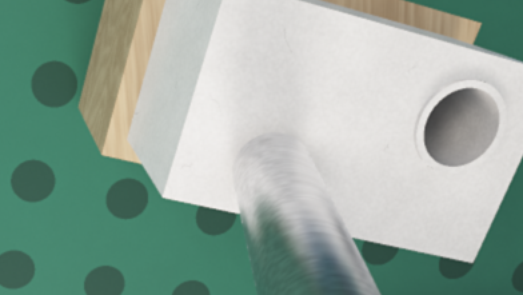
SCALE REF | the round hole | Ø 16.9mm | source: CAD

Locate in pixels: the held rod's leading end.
(272,171)
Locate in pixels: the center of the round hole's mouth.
(461,128)
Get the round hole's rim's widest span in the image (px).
86 px
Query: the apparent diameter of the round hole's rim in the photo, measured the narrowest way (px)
68 px
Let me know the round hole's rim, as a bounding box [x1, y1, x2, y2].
[423, 87, 499, 166]
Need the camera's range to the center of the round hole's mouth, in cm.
19.8 cm
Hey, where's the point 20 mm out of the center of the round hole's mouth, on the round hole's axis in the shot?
(515,155)
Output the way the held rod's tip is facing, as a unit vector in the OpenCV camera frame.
[0.05, -0.43, 0.90]
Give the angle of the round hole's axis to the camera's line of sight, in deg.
33.9 degrees
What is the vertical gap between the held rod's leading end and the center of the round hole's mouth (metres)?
0.003 m
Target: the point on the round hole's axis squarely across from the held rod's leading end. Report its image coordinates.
(468,131)
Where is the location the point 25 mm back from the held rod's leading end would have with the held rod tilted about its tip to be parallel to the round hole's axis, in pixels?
(317,215)
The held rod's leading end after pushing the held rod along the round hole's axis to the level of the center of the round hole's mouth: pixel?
(268,167)
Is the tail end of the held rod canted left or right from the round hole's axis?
Left
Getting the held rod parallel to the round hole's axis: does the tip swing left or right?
Left
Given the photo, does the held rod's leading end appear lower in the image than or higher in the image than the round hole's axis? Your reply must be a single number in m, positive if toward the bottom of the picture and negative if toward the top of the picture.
0.007
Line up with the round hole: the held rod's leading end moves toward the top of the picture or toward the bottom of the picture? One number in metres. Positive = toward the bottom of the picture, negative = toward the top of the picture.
-0.007
